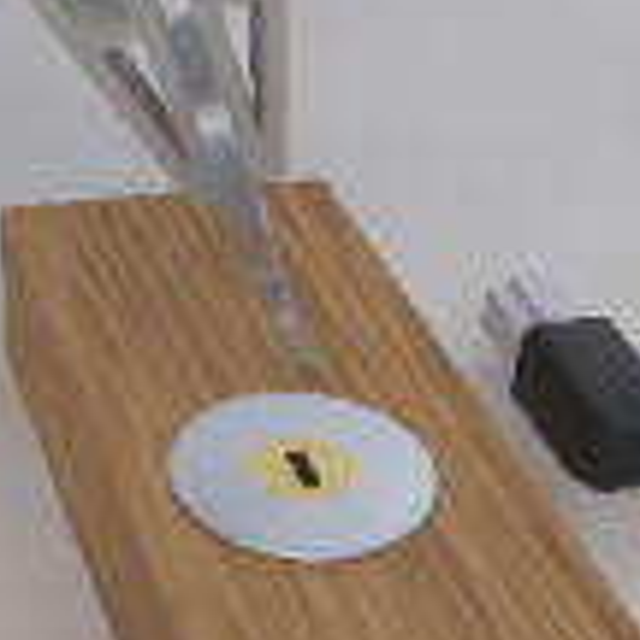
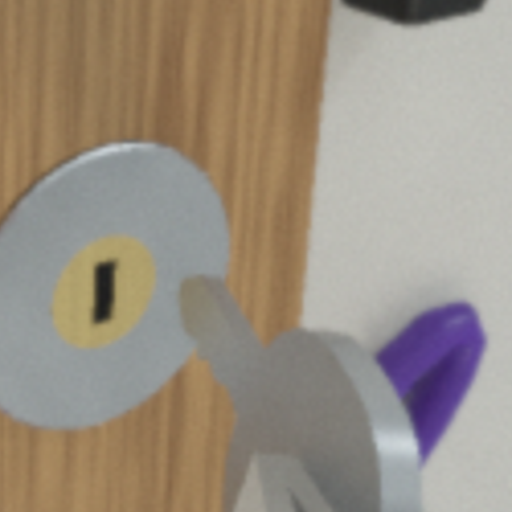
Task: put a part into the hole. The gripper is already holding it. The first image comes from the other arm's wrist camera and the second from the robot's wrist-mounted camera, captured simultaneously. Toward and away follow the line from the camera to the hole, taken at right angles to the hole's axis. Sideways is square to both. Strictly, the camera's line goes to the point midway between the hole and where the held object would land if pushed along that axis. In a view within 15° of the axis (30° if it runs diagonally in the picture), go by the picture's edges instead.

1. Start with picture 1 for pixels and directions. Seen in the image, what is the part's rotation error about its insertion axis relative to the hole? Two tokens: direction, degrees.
clockwise 9
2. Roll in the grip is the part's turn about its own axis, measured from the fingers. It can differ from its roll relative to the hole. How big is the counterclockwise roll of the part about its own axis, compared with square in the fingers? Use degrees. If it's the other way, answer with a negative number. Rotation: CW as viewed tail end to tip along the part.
0
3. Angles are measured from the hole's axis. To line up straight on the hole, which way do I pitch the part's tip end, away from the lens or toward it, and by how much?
Toward the lens, 14°
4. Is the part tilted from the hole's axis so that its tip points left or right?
right
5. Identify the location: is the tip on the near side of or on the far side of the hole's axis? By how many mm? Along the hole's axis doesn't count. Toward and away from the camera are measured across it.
5 mm to the far side
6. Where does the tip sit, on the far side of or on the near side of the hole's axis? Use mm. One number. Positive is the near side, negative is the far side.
-5
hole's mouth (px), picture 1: (303, 468)
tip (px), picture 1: (301, 358)
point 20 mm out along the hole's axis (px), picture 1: (320, 323)
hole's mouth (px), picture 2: (103, 292)
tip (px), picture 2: (190, 287)
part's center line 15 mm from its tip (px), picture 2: (244, 380)
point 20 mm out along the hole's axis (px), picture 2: (244, 379)
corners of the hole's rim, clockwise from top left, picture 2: (94, 263), (116, 258), (112, 319), (92, 325)
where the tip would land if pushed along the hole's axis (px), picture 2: (110, 241)
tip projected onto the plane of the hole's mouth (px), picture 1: (291, 440)
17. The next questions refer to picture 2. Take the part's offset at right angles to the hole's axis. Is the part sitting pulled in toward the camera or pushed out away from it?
Pulled in toward the camera, 3 mm.
